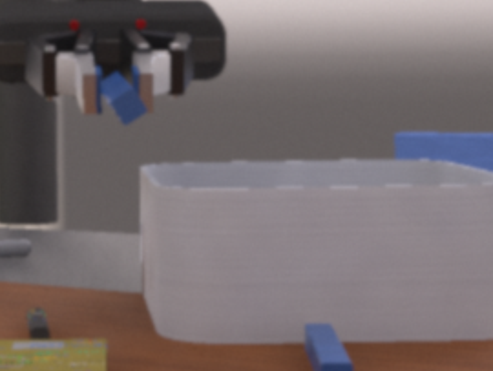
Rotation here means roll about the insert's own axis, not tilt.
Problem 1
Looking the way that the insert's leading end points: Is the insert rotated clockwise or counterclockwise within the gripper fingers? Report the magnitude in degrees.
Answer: Clockwise, 32°
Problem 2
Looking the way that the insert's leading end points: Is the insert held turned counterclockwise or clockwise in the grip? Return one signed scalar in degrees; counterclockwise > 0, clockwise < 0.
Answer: -32
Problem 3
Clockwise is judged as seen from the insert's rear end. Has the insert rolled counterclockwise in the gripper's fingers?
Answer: No
